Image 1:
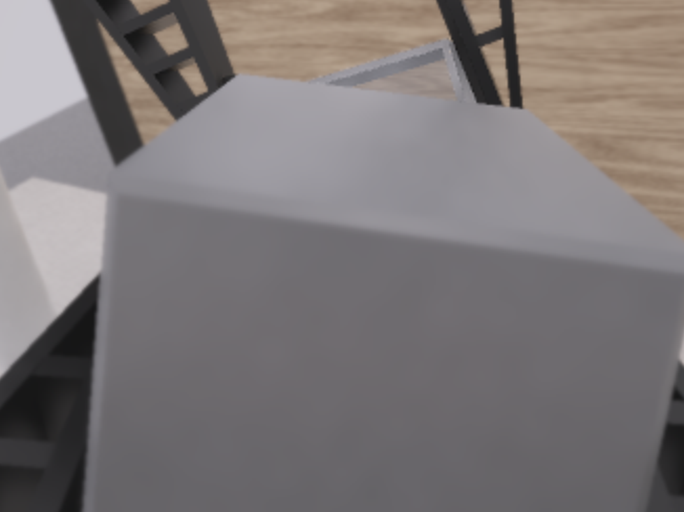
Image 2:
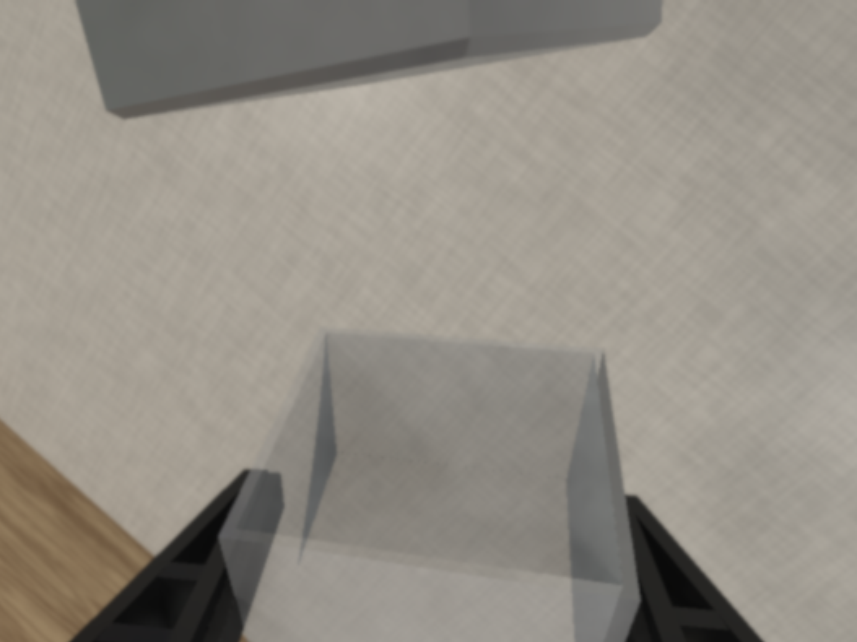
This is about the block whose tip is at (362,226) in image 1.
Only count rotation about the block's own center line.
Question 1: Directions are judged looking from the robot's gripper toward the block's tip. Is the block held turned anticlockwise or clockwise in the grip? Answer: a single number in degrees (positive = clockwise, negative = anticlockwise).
+5.3

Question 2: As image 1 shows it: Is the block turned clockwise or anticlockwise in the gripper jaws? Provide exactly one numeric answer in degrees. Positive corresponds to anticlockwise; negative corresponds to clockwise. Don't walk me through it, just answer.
-5.3
